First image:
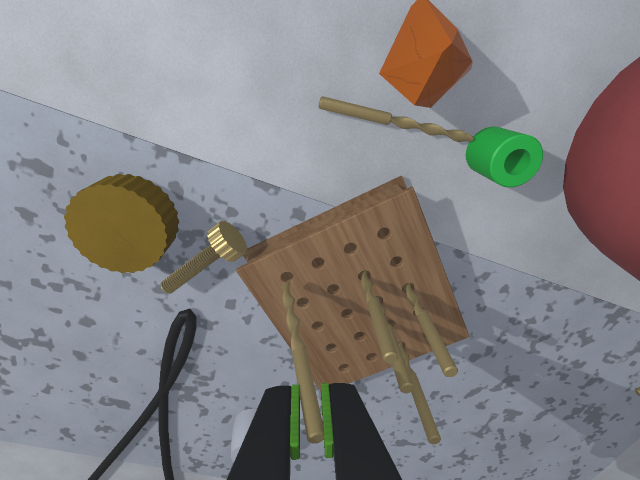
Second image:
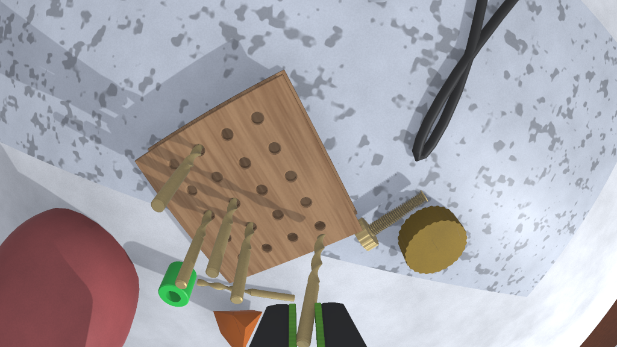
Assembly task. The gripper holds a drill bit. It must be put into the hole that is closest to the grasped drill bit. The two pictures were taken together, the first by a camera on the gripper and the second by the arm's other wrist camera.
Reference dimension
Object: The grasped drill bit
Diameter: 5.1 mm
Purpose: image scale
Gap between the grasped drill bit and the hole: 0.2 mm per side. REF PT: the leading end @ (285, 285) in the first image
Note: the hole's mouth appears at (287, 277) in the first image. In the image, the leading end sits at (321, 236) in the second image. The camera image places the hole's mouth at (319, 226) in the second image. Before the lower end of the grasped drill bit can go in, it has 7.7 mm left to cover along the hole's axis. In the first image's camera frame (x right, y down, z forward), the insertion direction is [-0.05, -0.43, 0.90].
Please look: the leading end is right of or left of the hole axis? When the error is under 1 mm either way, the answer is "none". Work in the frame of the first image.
none
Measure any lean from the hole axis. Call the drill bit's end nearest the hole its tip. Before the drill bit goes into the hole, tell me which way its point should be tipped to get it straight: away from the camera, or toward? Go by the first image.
Away
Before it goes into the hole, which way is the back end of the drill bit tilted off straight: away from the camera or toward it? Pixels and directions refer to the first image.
The back end is tilted 4° away from the camera.
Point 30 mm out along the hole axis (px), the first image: (284, 318)
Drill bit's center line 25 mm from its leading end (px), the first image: (293, 324)
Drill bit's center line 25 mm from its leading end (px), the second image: (316, 265)
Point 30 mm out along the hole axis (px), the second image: (323, 263)
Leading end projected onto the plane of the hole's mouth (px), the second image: (320, 227)
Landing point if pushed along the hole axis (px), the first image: (286, 275)
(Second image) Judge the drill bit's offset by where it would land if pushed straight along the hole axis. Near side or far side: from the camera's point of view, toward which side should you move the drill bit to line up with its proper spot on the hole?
Near side
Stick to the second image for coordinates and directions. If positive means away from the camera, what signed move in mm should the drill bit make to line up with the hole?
-1.1 mm
